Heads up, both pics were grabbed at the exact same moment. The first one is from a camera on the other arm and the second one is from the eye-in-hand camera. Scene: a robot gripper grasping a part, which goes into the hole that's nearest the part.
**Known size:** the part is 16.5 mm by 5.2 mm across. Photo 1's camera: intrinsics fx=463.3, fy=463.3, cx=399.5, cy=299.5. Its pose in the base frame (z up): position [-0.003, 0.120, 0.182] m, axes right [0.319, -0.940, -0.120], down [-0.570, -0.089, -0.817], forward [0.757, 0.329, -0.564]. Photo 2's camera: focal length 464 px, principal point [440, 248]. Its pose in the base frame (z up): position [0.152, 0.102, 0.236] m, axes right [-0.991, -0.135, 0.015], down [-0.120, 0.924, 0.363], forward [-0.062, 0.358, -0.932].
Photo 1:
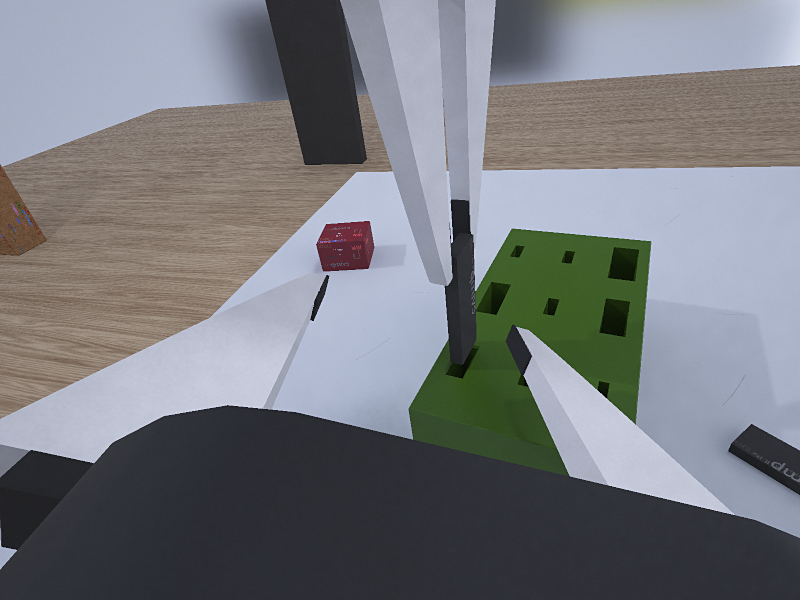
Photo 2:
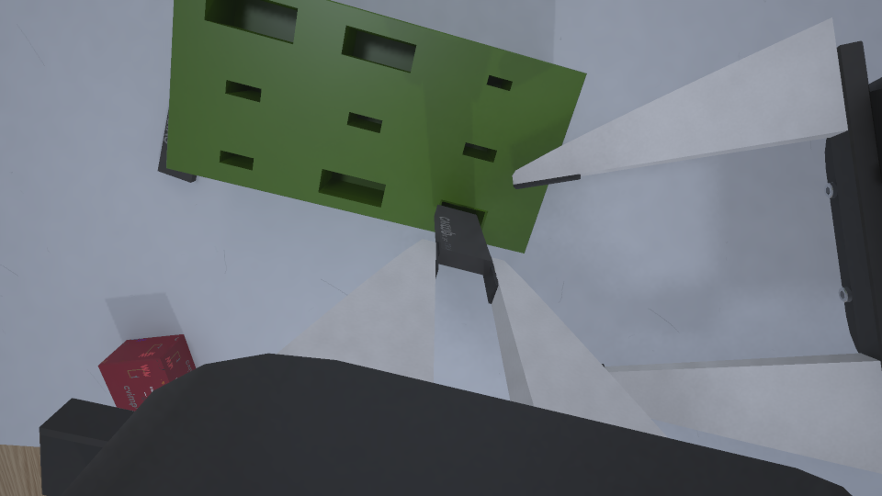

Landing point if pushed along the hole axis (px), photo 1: [464, 355]
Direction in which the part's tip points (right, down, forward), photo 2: [-0.03, -0.36, 0.93]
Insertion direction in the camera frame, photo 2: [-0.01, -0.36, 0.93]
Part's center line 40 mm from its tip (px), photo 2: [462, 251]
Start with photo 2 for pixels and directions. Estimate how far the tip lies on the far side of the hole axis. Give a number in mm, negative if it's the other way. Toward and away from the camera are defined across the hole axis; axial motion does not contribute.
-1
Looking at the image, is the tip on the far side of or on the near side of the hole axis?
Near side
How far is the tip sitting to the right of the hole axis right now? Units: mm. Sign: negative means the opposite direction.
-3
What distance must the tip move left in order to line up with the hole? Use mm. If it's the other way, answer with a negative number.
-3
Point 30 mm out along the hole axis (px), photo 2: [466, 240]
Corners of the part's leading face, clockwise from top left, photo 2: [437, 204], [476, 214], [472, 226], [434, 216]
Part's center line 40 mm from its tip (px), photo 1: [459, 266]
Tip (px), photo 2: [455, 215]
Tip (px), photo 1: [463, 350]
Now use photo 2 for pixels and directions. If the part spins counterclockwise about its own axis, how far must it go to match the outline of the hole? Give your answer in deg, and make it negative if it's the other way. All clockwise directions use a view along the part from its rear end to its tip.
1
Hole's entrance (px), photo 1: [461, 359]
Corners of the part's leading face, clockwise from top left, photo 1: [465, 336], [476, 339], [462, 365], [450, 362]
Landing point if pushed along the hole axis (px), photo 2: [455, 213]
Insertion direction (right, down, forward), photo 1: [0.12, 0.82, 0.56]
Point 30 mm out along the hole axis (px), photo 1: [458, 299]
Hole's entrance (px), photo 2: [461, 215]
